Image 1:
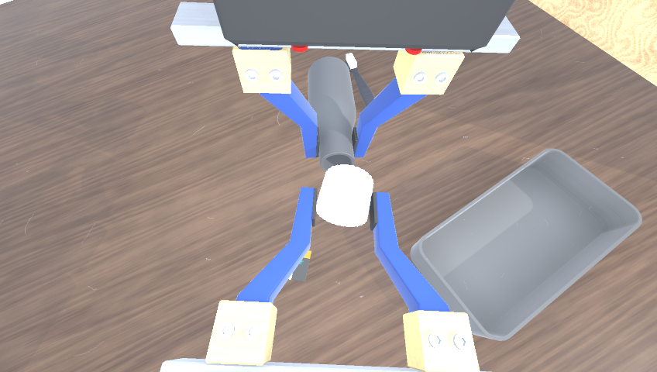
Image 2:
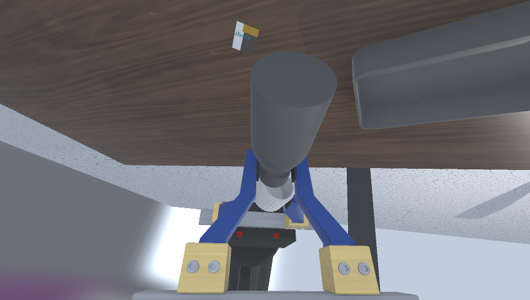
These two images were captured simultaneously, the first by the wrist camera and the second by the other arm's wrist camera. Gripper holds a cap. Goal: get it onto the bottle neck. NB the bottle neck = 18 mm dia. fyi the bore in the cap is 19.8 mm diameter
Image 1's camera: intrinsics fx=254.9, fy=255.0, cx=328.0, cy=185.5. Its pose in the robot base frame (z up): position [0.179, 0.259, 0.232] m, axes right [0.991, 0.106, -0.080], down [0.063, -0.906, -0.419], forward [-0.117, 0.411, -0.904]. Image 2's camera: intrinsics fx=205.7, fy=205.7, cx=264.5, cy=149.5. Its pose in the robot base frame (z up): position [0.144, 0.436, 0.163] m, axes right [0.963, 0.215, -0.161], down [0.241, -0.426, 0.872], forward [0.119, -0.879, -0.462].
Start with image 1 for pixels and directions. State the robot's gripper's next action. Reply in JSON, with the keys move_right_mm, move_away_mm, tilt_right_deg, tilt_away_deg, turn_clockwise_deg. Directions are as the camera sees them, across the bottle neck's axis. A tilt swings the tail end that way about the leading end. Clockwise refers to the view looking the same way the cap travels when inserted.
{"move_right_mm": -4.9, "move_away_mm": 1.0, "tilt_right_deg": 17, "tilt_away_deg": 5, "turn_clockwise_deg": 0}

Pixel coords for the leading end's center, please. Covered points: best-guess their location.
(348, 180)

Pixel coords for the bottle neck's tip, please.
(337, 163)

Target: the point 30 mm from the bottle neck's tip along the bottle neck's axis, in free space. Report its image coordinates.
(342, 217)

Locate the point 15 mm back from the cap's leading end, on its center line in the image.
(342, 206)

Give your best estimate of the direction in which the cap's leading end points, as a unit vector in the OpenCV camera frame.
[0.24, -0.81, 0.54]

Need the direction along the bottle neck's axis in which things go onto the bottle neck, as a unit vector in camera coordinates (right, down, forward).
[-0.06, -0.86, 0.51]

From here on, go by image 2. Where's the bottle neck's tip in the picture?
(273, 173)

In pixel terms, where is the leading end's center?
(279, 184)

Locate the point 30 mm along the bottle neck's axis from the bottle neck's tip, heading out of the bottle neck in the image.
(269, 192)

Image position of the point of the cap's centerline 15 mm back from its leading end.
(270, 193)

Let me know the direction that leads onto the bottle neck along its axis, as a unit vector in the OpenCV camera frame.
[0.06, -0.54, -0.84]

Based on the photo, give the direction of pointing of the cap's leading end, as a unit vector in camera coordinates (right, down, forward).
[0.35, -0.53, -0.77]

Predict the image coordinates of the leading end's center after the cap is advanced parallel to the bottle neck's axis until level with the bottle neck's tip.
(281, 176)

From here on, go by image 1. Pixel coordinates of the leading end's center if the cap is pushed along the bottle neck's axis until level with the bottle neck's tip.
(346, 161)
